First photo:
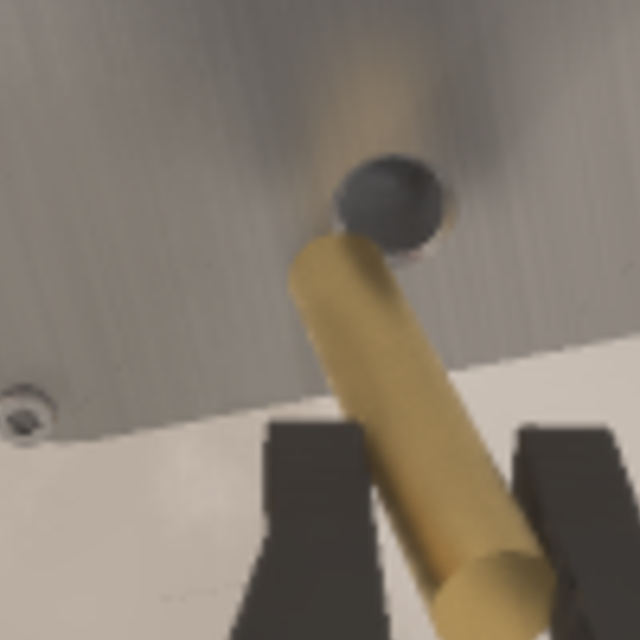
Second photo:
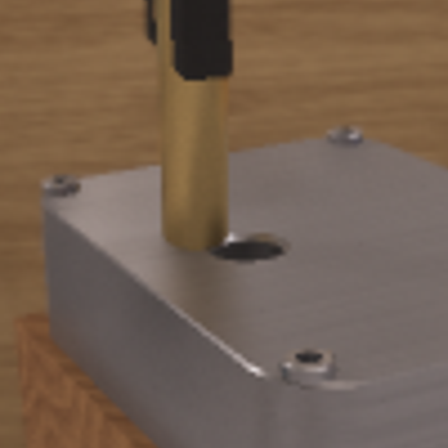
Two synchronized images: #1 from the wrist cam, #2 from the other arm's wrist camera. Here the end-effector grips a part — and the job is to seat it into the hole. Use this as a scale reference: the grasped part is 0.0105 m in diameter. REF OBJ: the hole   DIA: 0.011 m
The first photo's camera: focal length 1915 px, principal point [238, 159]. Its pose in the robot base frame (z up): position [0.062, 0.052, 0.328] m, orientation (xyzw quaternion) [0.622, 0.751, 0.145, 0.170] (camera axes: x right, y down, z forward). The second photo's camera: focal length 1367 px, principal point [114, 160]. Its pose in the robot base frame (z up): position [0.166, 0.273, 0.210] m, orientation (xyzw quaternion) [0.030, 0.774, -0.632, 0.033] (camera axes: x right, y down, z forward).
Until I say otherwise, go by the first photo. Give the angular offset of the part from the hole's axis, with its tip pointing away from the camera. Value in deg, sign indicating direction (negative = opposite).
-3

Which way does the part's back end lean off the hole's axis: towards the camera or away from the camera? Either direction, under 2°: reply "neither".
Away

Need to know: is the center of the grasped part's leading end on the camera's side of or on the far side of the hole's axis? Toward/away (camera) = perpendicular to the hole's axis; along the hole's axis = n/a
Far side

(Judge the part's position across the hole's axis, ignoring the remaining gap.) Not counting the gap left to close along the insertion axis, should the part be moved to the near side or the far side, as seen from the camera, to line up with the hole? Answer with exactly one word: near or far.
near

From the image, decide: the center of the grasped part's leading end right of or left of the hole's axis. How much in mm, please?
6.7 mm left

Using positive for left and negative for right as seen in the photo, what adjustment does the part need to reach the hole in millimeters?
-6.7 mm

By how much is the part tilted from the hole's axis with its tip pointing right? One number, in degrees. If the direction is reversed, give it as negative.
-10

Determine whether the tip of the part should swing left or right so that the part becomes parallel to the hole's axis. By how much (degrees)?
10° right
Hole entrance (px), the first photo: [393, 211]
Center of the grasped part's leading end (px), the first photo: [337, 277]
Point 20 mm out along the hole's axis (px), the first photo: [412, 306]
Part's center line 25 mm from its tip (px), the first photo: [401, 408]
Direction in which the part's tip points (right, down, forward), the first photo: [-0.19, -0.43, 0.89]
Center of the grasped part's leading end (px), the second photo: [195, 233]
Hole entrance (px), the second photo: [248, 246]
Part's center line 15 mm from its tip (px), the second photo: [193, 147]
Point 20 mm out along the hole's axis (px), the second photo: [244, 121]
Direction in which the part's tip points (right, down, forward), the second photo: [0.04, 0.90, 0.44]
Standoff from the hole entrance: 1.1 mm
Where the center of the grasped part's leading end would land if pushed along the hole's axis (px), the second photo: [195, 239]
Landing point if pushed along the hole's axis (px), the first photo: [337, 272]

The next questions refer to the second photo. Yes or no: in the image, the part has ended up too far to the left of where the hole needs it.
Yes

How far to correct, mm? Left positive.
-8.1 mm
